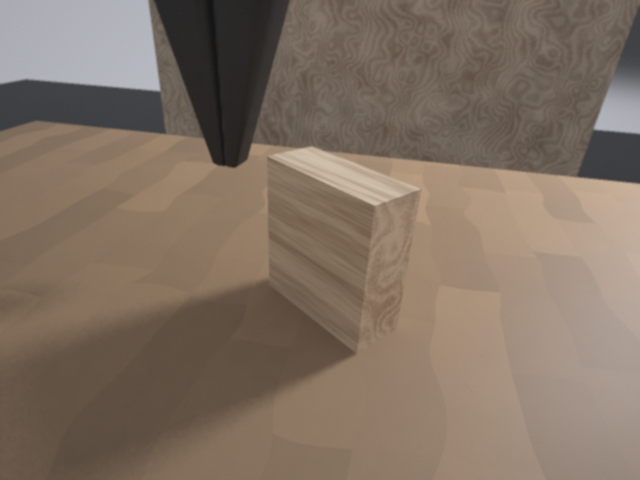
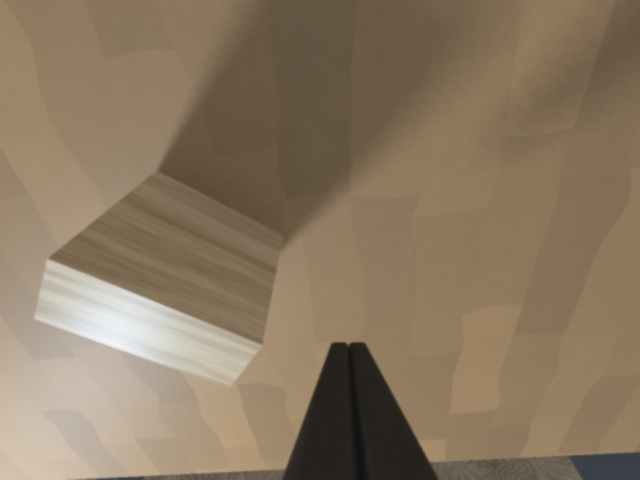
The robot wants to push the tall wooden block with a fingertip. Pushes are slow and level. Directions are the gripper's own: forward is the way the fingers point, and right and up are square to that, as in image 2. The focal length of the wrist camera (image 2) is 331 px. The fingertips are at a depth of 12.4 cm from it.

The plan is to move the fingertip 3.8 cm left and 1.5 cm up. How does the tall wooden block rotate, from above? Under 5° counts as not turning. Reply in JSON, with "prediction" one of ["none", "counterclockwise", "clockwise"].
{"prediction": "none"}
